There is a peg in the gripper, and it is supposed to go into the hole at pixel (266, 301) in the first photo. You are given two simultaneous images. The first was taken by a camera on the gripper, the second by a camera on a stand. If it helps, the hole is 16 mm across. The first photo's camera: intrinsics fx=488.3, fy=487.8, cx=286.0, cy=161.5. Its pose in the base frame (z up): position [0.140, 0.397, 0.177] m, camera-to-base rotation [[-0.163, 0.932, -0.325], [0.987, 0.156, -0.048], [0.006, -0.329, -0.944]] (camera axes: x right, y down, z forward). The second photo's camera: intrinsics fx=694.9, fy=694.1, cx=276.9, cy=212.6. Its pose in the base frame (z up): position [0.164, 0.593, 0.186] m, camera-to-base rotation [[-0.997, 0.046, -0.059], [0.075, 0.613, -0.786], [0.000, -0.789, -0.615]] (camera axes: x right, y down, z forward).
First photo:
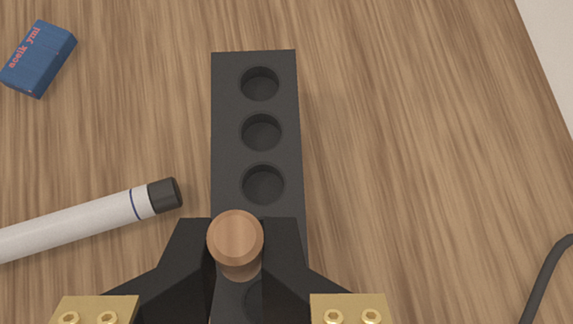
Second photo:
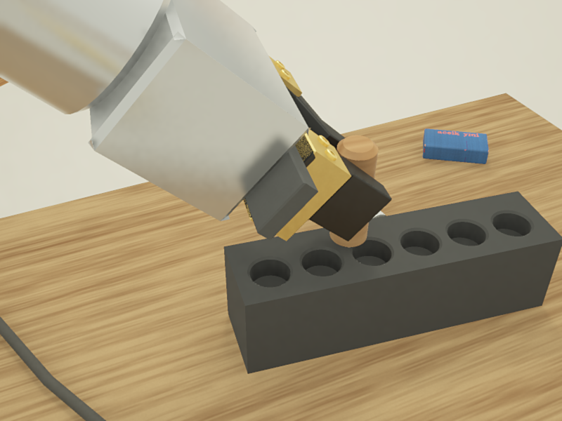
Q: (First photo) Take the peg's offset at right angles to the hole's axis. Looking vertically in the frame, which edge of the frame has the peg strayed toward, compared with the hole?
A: The top edge
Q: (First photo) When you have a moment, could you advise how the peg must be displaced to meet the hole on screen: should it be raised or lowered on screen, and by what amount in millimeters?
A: Lowered, 14 mm
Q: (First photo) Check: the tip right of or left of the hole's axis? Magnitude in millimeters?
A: Left, 9 mm
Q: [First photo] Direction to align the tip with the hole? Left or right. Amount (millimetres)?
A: Right, 9 mm
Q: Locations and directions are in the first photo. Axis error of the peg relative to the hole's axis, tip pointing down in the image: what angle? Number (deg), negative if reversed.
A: 0
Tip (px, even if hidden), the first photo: (240, 260)
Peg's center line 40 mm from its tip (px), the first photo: (235, 240)
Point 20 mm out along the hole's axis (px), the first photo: (264, 297)
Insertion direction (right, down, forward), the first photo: [-0.01, 0.33, 0.94]
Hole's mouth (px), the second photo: (321, 261)
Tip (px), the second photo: (347, 237)
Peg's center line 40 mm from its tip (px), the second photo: (356, 158)
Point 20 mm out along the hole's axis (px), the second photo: (324, 221)
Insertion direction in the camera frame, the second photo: [0.00, 0.79, 0.61]
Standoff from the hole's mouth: 2 mm
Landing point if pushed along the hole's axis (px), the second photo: (347, 240)
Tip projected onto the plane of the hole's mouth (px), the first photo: (241, 261)
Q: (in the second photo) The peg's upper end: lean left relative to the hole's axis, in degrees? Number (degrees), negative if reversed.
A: -1
